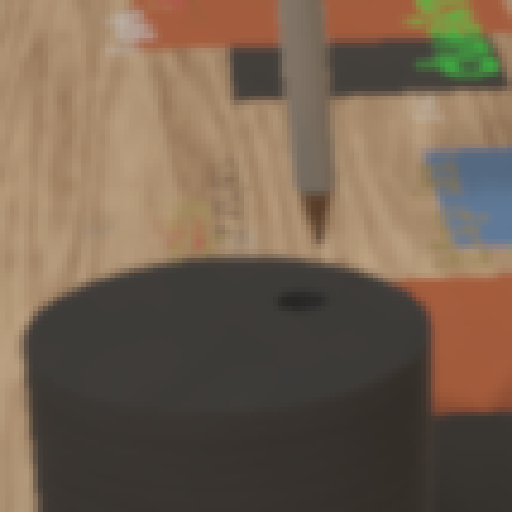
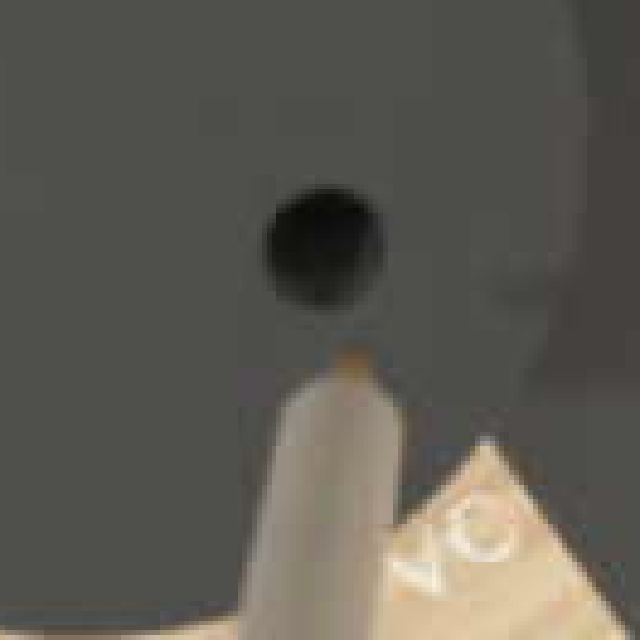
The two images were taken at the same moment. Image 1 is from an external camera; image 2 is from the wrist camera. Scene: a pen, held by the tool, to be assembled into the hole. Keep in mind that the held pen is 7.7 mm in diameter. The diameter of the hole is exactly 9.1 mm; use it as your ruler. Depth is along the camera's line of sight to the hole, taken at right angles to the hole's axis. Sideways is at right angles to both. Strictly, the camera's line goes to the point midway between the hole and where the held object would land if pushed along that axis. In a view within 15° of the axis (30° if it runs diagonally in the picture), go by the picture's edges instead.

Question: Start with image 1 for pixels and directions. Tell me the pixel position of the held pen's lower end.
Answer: (320, 246)

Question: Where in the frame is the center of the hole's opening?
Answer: (300, 299)

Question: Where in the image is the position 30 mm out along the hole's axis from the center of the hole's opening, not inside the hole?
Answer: (295, 137)

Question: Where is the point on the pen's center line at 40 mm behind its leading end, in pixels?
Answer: (303, 39)

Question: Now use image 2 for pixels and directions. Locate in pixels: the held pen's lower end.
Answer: (354, 351)

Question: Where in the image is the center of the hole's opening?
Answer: (326, 250)

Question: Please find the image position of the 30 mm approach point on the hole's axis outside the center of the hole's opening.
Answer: (380, 402)

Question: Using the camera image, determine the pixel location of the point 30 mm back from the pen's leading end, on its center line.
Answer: (319, 561)

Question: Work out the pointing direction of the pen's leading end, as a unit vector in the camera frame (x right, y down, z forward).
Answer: [0.17, -0.54, 0.82]

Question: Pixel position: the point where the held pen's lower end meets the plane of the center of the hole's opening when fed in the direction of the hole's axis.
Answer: (336, 301)

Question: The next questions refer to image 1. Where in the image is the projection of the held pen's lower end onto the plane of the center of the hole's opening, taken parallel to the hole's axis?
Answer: (321, 301)

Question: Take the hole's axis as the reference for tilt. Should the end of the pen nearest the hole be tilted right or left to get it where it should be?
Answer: left

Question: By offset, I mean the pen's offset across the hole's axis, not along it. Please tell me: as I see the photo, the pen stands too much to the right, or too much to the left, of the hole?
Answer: Too much to the right

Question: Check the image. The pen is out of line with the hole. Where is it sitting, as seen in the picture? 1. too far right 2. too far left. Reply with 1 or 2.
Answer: 1

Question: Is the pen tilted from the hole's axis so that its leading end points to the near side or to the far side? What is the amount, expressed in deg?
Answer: Far side, 11°

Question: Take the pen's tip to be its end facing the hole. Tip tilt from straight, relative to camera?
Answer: 11° away from the camera.

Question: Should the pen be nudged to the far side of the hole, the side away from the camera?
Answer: Yes

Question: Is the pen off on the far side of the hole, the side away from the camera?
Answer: No

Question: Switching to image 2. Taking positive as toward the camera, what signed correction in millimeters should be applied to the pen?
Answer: +3.9 mm

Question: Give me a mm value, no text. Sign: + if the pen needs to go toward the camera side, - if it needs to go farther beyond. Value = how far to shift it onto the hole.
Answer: 3.9
